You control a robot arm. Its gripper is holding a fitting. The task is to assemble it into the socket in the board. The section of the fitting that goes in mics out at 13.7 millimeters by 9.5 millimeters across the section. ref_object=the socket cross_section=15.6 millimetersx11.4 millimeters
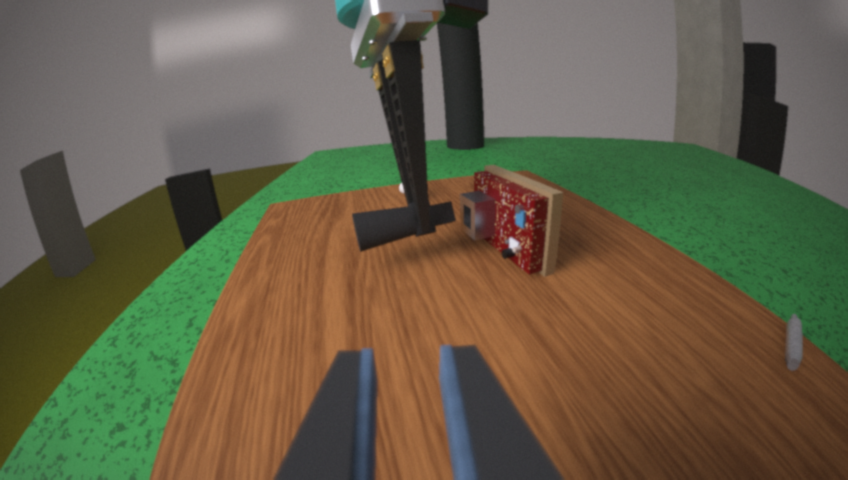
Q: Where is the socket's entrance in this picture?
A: (467, 216)
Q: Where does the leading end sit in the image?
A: (451, 211)
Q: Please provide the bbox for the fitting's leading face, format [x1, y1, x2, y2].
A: [447, 201, 456, 222]
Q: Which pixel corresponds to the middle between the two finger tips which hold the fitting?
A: (420, 227)
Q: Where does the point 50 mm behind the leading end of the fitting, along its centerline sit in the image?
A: (380, 227)
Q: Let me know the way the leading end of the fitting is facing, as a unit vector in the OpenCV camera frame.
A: [0.94, -0.22, 0.24]
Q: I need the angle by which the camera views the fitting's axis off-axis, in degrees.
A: 70 degrees
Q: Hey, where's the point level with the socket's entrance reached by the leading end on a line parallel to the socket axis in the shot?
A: (466, 209)
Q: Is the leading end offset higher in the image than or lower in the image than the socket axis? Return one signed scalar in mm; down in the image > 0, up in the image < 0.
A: -5.1
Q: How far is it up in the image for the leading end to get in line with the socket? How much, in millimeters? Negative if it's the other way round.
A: -5.1
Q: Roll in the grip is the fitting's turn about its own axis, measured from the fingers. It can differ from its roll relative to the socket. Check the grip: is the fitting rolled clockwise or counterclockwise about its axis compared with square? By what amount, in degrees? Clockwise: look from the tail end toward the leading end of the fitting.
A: counterclockwise, 18 degrees
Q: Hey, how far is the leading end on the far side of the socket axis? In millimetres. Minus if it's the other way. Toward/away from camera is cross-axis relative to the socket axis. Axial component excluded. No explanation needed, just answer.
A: -0.6
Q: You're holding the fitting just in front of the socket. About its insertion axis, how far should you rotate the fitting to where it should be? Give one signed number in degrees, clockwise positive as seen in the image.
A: +28°
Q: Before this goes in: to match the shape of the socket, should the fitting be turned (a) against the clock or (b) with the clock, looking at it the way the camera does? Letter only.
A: b
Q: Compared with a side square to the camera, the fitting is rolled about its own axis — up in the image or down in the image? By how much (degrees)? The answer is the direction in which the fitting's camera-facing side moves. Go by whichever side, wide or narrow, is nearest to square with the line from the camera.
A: up, 6 degrees
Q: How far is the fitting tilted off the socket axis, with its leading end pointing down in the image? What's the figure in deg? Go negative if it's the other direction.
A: -1
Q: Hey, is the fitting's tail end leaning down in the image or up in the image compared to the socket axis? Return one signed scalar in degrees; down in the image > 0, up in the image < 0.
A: 1
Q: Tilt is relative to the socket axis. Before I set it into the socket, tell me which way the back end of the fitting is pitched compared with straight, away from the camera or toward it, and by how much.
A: Away from the camera by 2°
